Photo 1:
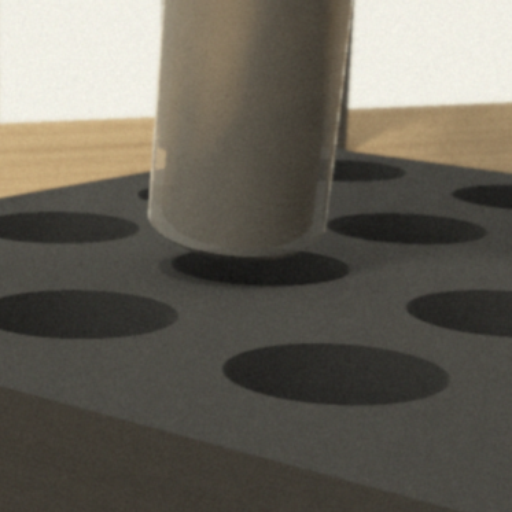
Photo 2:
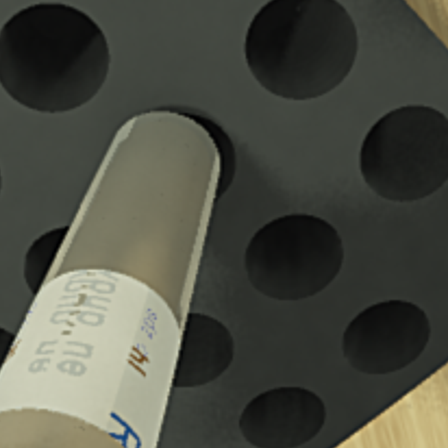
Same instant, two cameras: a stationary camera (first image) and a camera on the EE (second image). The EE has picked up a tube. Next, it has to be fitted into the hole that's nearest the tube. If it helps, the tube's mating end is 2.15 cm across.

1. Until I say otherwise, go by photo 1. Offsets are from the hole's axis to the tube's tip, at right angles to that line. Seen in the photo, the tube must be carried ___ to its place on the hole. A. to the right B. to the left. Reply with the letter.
A
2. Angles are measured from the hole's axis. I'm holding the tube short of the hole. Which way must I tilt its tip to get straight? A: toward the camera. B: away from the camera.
A
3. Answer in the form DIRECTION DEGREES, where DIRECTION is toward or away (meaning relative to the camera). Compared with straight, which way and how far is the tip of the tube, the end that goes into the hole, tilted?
away 12
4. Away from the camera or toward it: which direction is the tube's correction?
Away from the camera.
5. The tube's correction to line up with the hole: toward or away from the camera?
Away
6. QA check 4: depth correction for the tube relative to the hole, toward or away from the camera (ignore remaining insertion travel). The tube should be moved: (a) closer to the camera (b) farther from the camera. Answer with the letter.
b
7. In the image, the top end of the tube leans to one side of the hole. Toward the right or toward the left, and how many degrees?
Toward the right, 3°
